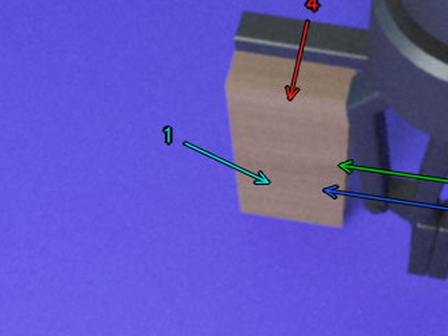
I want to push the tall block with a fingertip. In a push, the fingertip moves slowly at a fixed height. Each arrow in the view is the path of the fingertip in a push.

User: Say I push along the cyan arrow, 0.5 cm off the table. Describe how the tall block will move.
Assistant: It slides along with almost no turn.
